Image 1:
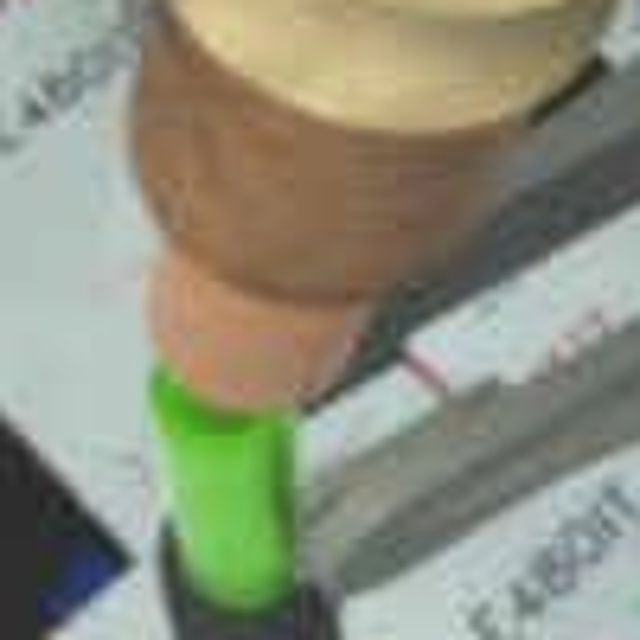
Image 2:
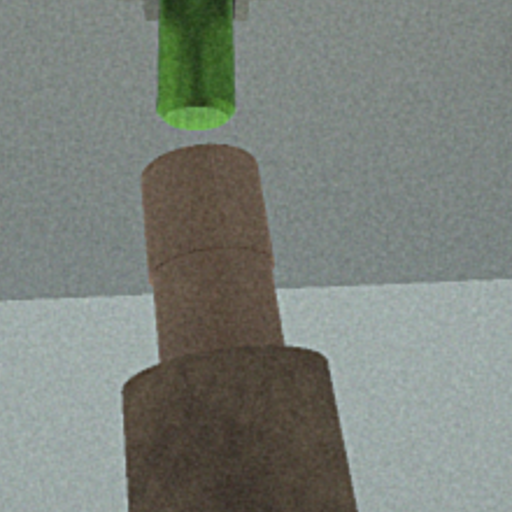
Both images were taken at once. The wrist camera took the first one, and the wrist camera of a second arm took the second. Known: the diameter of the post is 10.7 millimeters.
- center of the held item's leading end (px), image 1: (251, 314)
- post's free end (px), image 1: (220, 380)
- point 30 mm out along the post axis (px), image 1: (188, 176)
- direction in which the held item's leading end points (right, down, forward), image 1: [-0.21, 0.53, 0.82]
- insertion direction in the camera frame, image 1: [-0.02, 0.55, 0.84]
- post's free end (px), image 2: (196, 118)
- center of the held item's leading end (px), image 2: (199, 171)
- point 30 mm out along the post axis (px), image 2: (196, 361)
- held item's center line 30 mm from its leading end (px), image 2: (232, 431)
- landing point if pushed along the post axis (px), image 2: (199, 110)
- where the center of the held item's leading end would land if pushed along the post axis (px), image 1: (257, 363)

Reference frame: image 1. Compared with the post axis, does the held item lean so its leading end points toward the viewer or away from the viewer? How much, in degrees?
away, 2°

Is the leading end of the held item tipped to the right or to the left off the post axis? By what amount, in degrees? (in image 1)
left, 11°

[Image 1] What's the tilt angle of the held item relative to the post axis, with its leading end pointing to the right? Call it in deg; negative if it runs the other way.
-11

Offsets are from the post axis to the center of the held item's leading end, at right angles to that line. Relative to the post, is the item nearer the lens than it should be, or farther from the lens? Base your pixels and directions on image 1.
Farther

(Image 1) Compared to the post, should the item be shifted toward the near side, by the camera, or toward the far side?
Toward the near side, 0.8 mm.

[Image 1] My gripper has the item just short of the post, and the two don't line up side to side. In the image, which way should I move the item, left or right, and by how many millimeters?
Left, 2.8 mm

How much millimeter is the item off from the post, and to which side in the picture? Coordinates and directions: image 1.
2.8 mm to the right
